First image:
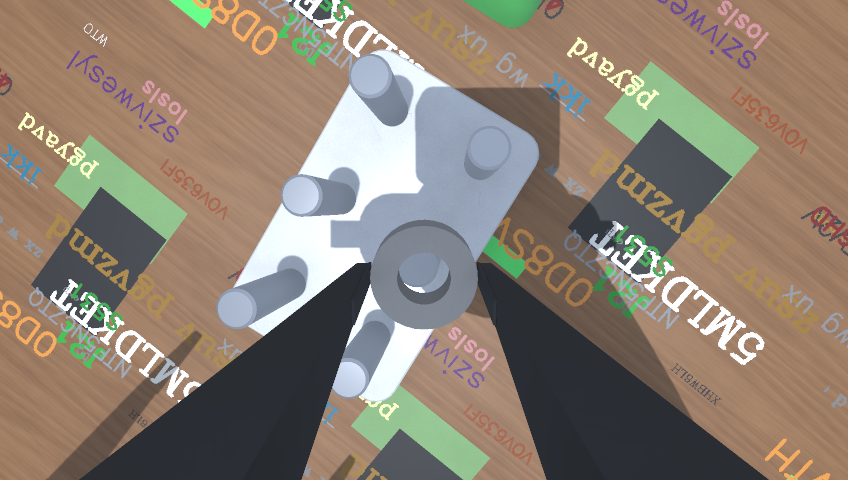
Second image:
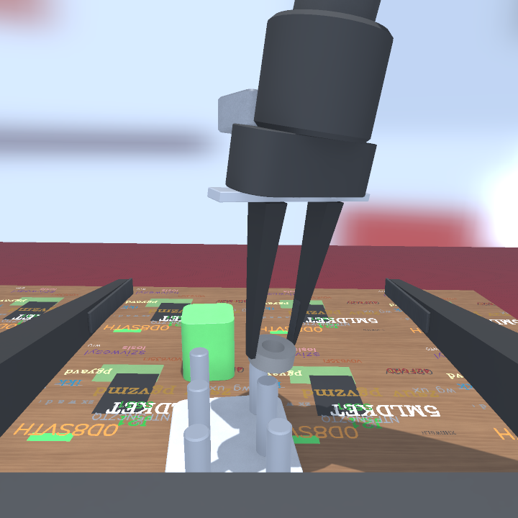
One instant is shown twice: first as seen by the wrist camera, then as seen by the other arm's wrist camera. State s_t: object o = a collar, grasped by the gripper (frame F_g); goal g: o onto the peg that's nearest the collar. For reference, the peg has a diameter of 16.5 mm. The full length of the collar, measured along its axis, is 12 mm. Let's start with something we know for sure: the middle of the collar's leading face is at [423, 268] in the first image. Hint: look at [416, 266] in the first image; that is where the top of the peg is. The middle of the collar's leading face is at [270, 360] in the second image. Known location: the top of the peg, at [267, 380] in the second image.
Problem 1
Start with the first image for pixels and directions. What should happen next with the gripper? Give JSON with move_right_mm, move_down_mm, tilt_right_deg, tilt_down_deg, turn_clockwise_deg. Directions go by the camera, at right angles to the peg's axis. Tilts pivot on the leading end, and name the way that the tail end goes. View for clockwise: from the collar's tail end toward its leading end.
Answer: {"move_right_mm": -3.8, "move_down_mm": 1.2, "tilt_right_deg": -4, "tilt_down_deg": -8, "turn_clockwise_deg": 0}
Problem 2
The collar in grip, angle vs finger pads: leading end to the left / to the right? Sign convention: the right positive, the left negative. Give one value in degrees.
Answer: 0
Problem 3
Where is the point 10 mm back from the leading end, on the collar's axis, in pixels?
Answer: [423, 276]
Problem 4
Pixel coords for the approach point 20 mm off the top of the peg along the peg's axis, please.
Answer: [411, 273]
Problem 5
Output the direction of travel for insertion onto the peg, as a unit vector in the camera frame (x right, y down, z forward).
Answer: [0.07, -0.07, 1.00]
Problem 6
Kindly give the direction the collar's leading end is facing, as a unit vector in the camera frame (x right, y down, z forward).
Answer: [0.00, -0.20, 0.98]
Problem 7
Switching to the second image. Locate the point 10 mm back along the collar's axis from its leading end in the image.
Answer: [272, 348]
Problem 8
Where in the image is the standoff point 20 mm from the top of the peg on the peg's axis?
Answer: [267, 356]
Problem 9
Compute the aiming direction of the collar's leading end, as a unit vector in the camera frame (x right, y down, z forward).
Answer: [-0.15, 0.93, 0.32]
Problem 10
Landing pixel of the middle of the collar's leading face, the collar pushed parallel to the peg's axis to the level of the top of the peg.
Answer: [270, 378]
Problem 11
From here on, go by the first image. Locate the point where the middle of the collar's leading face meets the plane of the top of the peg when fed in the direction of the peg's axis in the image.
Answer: [426, 263]
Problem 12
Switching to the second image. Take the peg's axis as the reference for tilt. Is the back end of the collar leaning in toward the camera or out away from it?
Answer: toward
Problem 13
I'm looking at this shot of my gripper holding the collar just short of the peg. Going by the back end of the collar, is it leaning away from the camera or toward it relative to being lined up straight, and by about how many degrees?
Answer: Toward the camera, 4°
